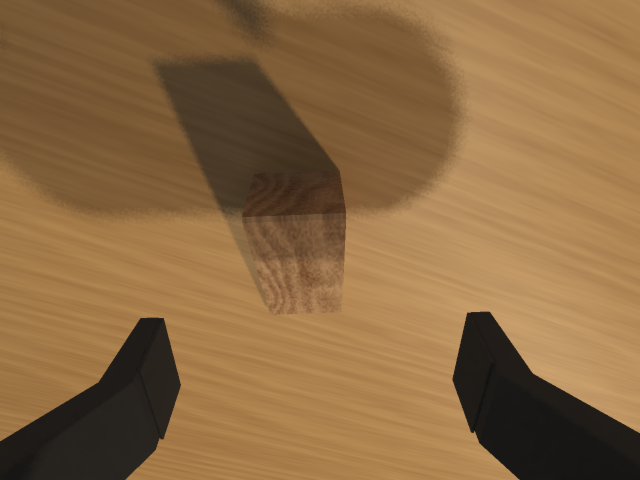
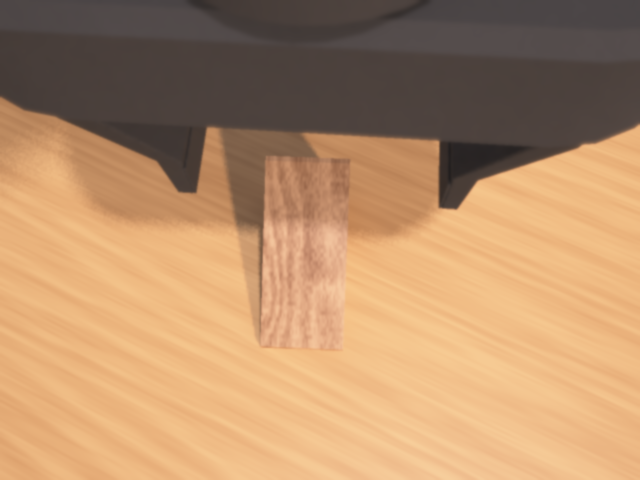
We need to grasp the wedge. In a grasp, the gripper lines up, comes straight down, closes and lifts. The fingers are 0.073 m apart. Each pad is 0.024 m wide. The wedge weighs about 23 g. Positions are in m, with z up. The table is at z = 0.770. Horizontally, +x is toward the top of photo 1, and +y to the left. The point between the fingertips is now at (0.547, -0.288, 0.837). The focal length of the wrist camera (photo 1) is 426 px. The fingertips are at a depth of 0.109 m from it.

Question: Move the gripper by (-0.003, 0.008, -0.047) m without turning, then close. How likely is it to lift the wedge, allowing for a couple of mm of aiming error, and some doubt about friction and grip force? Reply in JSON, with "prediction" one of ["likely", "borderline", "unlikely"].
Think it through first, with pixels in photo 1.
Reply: Open fingertips: (187, 260) and (394, 257)
Their height above the table: 0.021 m
Way in: clear.
The fingers overlap it by 0.008 m from their tips.
Width at the pads: 0.031 m
Once gripped, the pads press on it head-on.
Weight: about 23 g
Center of mass: (300, 243), 0.003 m horizontally from the middle of where it's gripped
The pads can hold that.
Answer: {"prediction": "likely"}
